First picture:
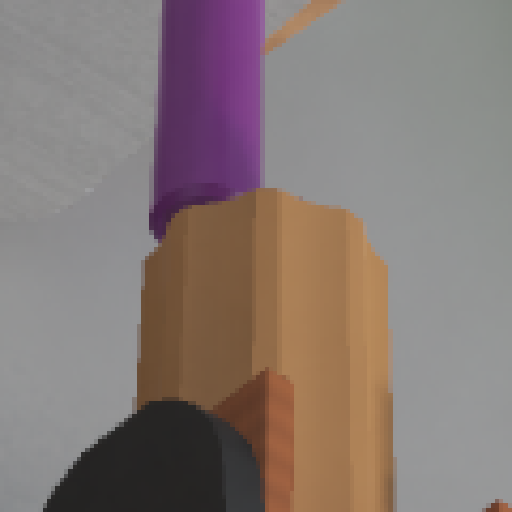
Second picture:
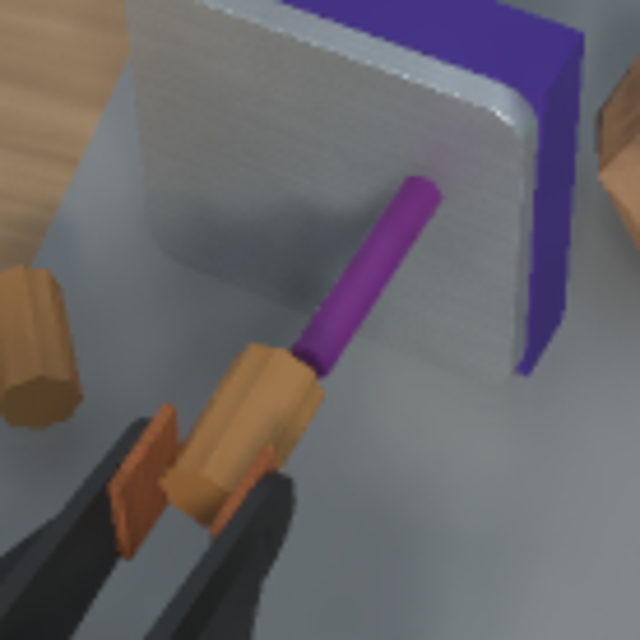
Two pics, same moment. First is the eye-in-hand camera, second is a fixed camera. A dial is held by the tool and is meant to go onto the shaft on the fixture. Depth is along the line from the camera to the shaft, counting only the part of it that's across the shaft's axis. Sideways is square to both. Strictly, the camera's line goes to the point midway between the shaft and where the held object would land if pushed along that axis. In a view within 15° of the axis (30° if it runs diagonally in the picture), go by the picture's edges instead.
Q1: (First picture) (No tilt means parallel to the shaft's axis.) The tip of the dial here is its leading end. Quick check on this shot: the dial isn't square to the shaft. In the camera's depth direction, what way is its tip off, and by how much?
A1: Toward the camera, 2°
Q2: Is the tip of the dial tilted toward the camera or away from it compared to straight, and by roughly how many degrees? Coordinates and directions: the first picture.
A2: Toward the camera, 2°
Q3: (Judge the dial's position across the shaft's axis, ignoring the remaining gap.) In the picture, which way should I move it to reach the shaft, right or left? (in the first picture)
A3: left
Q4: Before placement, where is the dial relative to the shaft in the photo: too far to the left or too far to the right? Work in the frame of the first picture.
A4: It's too far to the right.
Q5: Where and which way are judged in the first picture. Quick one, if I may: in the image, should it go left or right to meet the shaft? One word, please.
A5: left
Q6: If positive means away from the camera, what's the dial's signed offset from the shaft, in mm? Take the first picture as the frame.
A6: -4.7 mm
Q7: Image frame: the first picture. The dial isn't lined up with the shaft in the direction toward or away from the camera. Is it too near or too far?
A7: Too near
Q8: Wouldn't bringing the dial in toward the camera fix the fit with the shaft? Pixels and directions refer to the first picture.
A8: No
